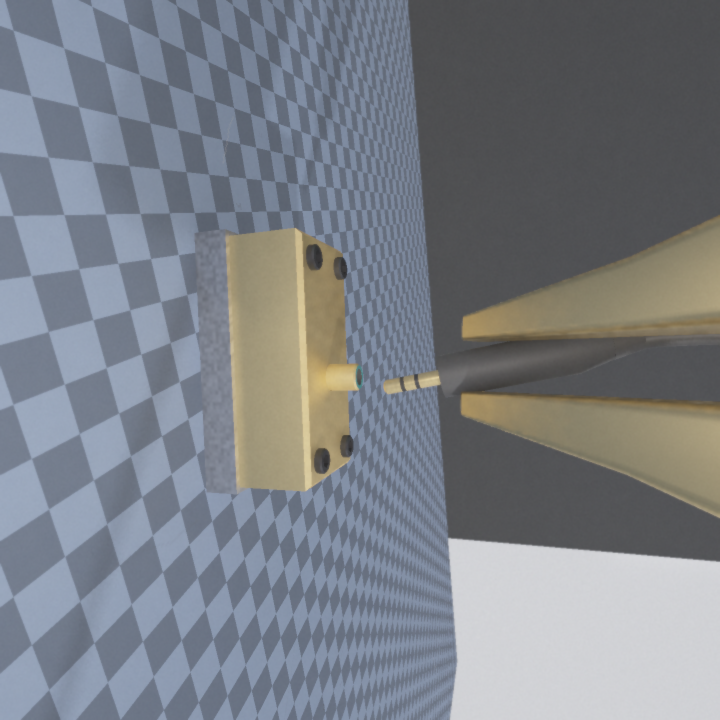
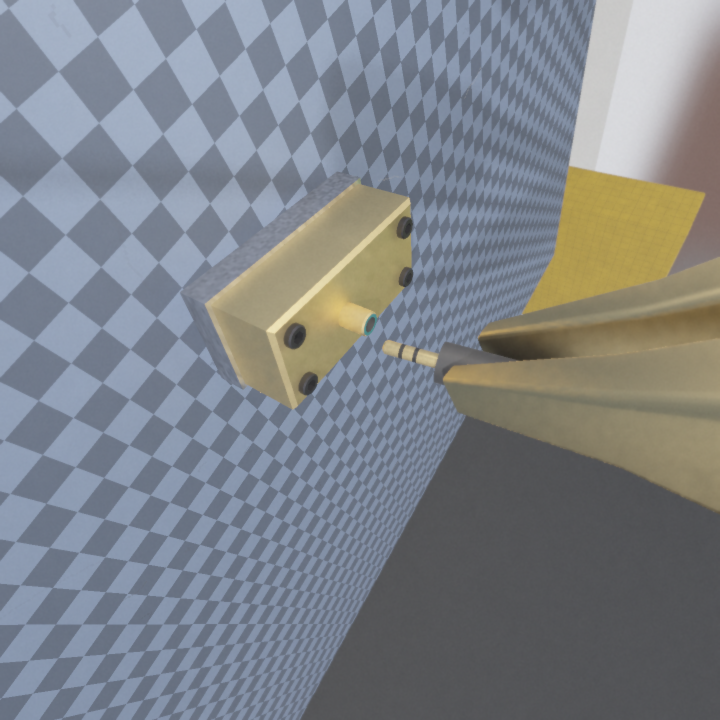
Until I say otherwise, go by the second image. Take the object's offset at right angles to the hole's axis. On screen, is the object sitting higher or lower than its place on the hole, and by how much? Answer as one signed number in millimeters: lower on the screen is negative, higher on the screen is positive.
-3.5 mm

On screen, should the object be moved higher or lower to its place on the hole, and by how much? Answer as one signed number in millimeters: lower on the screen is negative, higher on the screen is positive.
+3.5 mm

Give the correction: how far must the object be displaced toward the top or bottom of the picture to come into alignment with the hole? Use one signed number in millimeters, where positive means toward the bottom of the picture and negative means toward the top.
-3.5 mm

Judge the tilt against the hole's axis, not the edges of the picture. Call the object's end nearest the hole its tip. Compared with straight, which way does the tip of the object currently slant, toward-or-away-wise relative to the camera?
Toward the camera

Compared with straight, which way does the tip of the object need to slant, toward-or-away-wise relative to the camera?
Away from the camera

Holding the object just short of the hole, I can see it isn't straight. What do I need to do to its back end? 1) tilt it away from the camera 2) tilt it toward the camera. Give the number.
2

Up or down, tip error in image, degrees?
Down 7°

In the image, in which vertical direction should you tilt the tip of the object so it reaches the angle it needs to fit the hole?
Up

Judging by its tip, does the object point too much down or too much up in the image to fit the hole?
down
